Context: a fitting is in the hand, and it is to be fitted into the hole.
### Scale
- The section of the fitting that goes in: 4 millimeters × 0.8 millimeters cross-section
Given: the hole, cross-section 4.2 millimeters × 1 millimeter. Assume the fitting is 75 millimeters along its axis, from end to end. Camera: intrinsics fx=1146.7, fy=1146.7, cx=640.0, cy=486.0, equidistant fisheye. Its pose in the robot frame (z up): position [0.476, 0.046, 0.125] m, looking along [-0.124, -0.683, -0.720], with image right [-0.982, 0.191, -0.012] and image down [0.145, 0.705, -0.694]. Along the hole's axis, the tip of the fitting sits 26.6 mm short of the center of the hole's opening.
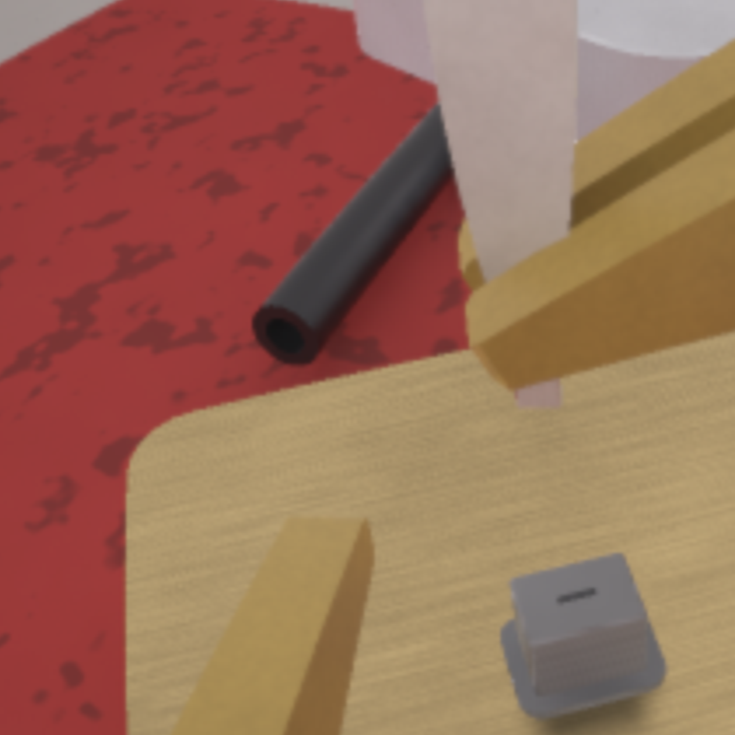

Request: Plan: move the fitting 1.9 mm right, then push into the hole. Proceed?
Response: No. Roll the fitting 16° counterclockwise, as seen from its rear end. Then make that move, and push it straight in.
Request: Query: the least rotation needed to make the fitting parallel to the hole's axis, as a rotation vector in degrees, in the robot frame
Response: [0, 0, 0]
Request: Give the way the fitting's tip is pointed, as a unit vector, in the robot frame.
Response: [0.00, 0.00, -1.00]
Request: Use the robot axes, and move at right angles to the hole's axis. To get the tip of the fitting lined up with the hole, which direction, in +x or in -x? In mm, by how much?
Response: -x, 1.9 mm
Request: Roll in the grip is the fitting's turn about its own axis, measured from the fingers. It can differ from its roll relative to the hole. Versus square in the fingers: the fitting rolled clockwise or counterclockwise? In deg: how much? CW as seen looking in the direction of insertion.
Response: Clockwise, 10°
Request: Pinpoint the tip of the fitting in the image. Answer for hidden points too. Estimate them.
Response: (539, 405)
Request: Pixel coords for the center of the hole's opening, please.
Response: (577, 595)
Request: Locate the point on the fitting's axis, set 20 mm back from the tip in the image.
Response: (521, 211)
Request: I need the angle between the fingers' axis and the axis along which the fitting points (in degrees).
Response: 68°
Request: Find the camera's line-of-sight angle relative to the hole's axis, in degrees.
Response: 39°
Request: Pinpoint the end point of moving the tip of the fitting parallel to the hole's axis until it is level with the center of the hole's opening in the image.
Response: (558, 595)
